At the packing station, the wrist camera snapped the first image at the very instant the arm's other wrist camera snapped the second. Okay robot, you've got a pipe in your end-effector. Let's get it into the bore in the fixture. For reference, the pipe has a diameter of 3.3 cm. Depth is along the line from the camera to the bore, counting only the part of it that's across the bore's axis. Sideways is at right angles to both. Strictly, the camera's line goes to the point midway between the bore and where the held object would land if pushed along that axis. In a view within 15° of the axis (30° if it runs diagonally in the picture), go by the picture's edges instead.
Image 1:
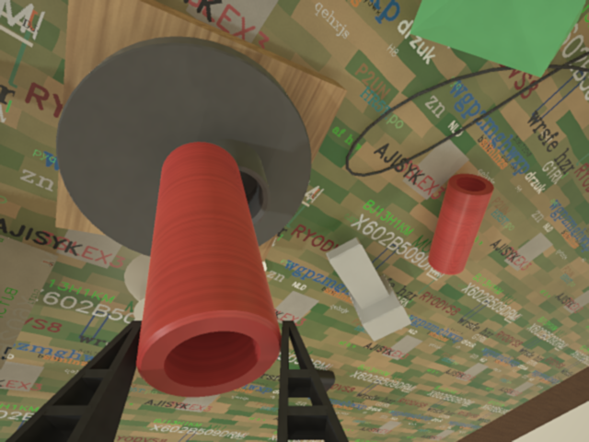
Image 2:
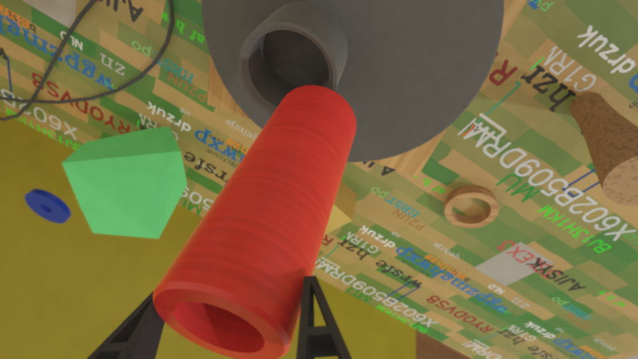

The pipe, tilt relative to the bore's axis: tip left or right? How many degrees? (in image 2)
right, 2 degrees

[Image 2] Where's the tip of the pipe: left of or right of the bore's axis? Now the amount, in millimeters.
right, 19.3 mm

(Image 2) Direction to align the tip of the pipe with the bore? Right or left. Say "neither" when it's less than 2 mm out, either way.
left

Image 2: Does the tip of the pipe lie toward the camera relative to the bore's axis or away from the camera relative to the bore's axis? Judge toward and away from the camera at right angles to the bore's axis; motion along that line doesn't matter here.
away

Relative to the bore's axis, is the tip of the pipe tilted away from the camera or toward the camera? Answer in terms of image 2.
toward

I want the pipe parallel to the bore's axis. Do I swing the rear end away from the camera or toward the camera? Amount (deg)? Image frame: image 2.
toward, 2 degrees
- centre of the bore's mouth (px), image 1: (230, 202)
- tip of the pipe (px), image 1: (201, 177)
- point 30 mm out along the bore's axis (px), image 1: (234, 241)
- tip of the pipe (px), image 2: (316, 122)
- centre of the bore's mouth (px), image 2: (286, 75)
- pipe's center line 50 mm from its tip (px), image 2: (276, 207)
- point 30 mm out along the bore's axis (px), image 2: (262, 112)
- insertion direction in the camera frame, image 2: [0.21, -0.63, 0.75]
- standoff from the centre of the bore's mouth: 6.0 mm
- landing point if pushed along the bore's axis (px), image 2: (319, 115)
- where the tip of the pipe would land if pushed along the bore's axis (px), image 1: (201, 171)

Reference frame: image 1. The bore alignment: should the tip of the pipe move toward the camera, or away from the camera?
away

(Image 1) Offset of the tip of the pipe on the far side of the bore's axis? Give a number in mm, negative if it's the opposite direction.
-17.4

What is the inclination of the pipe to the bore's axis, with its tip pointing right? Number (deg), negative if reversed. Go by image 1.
-2

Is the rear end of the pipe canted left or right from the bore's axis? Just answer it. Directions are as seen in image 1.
right
